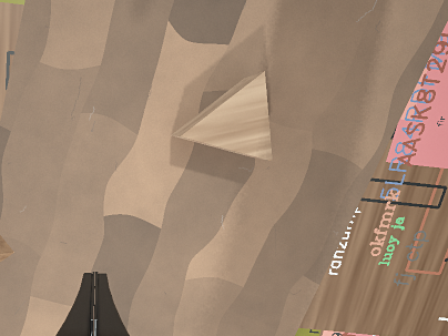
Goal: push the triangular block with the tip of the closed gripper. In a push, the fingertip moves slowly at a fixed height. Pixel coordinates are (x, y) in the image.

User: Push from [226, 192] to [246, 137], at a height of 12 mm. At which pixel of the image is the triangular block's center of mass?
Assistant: [230, 124]

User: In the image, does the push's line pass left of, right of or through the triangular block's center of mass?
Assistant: Right of it

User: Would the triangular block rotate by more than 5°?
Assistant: Yes
